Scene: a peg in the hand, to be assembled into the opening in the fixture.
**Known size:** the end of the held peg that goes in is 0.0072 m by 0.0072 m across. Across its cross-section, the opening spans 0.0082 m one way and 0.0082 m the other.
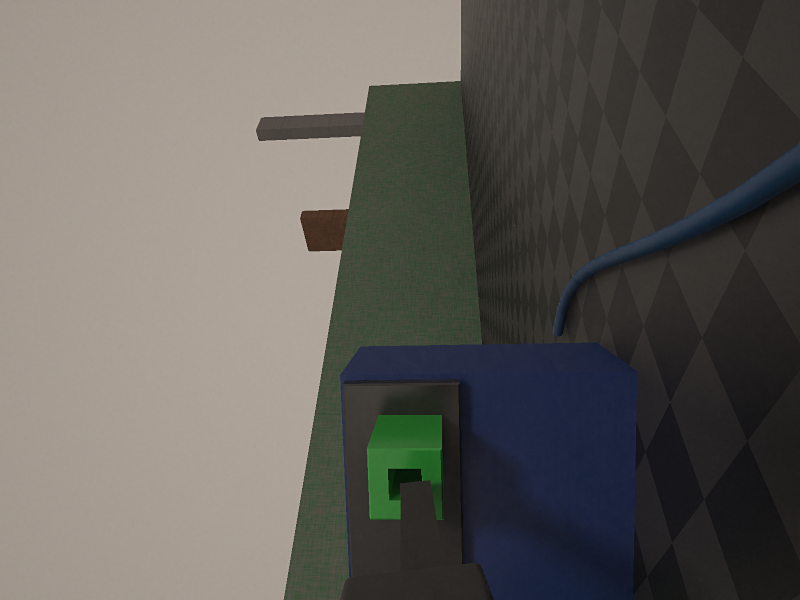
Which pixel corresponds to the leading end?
[416, 496]
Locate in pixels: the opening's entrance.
[405, 484]
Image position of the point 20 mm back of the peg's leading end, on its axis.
[419, 531]
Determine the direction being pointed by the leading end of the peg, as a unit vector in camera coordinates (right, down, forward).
[0.00, 0.00, 1.00]
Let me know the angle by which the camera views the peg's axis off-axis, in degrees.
20 deg
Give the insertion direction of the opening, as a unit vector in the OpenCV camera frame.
[0.08, -0.12, 0.99]
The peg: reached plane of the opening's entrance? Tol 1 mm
No
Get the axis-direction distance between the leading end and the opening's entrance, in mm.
4.4 mm
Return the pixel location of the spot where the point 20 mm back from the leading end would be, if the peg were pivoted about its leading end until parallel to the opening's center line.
[412, 542]
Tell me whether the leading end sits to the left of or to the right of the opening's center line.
Right
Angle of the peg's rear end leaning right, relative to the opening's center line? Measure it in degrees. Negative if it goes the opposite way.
+3
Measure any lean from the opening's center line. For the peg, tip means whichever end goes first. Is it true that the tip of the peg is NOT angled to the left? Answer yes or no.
no
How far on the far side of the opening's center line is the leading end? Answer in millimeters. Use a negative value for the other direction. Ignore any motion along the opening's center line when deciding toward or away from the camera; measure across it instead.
+0.4
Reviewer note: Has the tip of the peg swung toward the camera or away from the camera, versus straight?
The tip has swung 7° away from the camera.
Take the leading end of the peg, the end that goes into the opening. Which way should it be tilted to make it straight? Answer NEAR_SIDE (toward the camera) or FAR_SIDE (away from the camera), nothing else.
NEAR_SIDE
